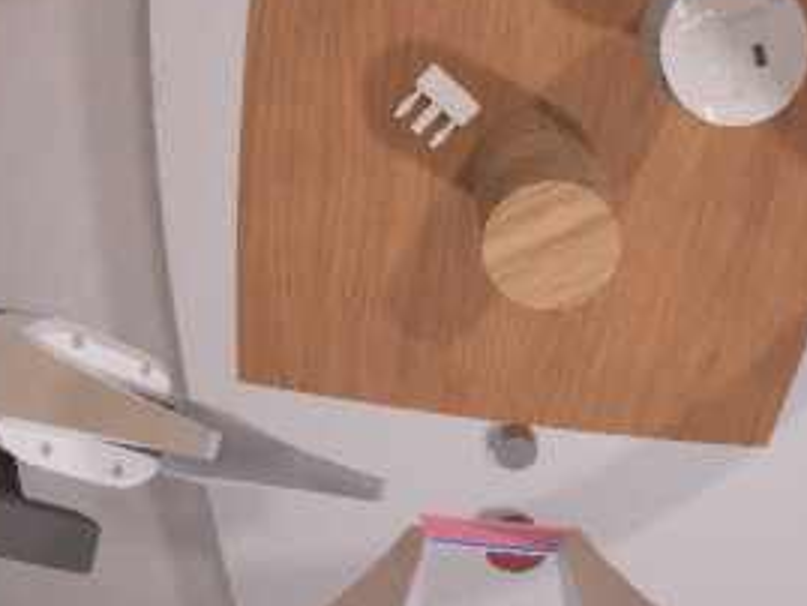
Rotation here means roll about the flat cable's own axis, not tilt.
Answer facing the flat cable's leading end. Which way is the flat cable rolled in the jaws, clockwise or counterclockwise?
counterclockwise
